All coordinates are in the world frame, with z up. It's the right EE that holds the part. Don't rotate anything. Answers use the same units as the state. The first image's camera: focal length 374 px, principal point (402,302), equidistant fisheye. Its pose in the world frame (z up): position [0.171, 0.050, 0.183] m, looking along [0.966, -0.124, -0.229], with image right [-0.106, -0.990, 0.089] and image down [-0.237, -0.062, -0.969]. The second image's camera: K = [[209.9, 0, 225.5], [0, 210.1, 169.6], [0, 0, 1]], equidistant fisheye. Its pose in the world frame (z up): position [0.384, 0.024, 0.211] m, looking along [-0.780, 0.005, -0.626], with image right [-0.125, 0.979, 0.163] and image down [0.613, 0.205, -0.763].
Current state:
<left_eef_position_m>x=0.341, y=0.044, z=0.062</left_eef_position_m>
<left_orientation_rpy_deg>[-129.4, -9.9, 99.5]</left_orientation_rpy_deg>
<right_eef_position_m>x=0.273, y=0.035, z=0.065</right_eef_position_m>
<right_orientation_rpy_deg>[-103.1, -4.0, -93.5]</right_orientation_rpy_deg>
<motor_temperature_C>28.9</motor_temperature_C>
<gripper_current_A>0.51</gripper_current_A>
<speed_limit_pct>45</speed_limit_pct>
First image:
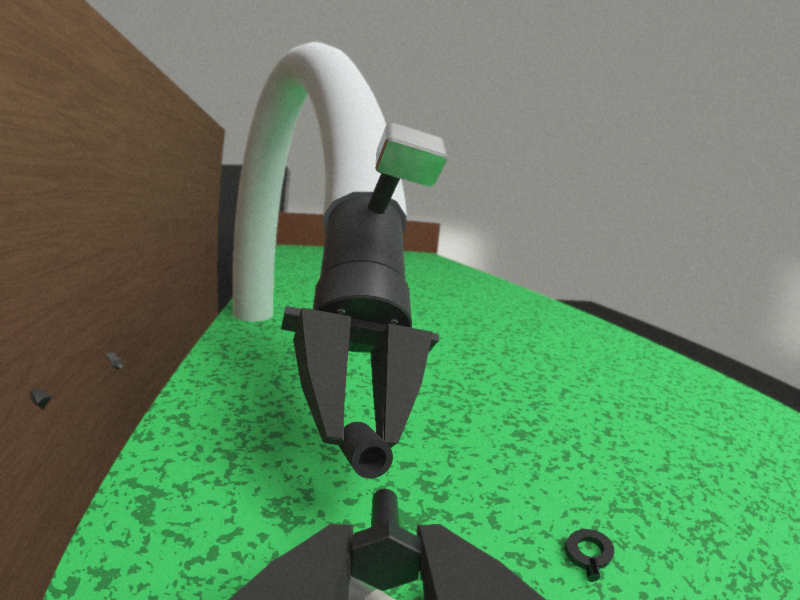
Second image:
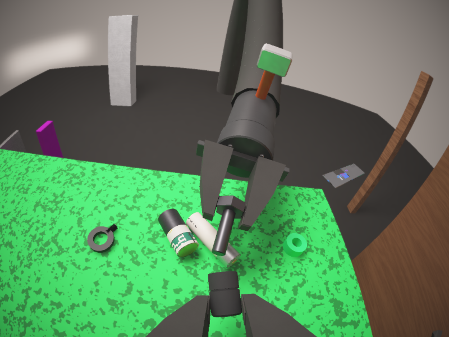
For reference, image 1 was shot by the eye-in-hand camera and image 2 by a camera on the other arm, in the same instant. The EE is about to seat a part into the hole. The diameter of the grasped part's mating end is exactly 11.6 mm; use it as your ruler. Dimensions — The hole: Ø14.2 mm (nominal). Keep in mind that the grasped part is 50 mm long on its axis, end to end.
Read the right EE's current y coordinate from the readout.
0.035 m
